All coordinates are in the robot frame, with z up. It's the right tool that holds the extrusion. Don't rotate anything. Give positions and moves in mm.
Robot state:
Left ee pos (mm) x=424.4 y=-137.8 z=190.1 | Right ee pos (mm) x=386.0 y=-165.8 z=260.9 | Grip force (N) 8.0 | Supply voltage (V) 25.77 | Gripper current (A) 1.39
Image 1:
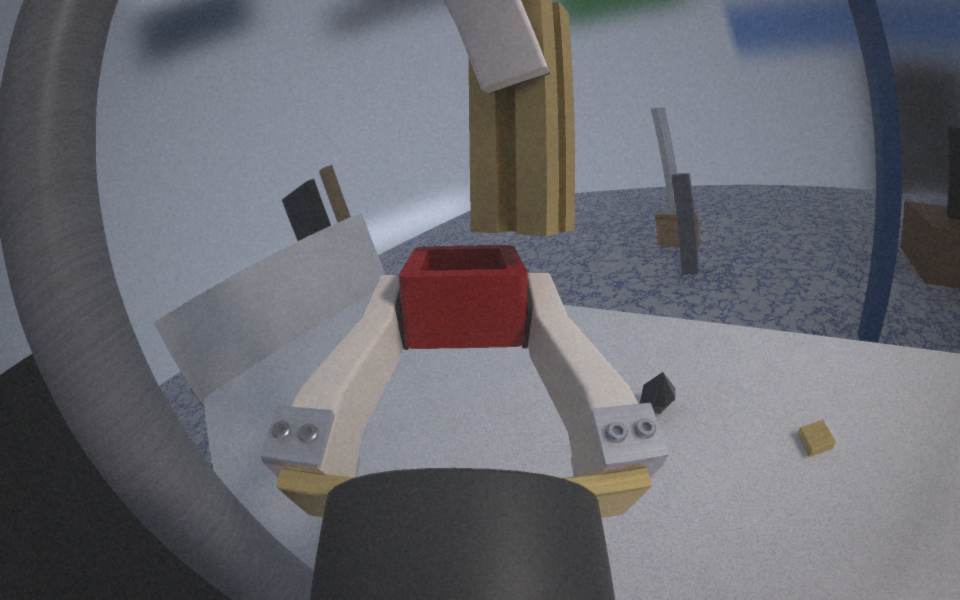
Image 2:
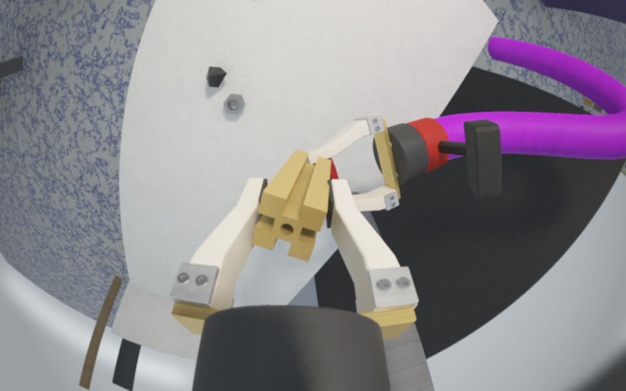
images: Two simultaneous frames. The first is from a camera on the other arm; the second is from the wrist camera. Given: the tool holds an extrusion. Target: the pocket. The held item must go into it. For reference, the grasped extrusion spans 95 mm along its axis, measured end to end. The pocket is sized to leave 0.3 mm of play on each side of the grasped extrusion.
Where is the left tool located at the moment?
x=424.4 y=-137.8 z=190.1
